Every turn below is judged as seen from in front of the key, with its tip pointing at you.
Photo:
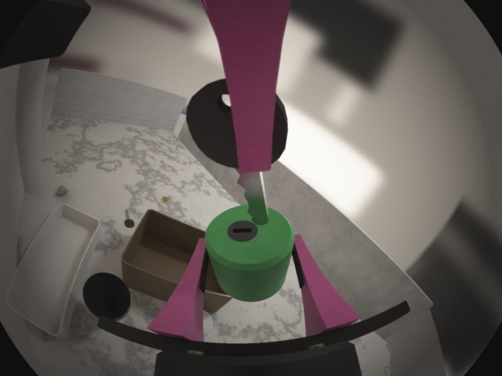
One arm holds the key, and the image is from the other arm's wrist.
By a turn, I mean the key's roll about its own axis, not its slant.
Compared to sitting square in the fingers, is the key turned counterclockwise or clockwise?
counterclockwise

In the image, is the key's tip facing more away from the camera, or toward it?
away

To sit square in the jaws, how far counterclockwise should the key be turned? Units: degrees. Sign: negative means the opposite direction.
-23
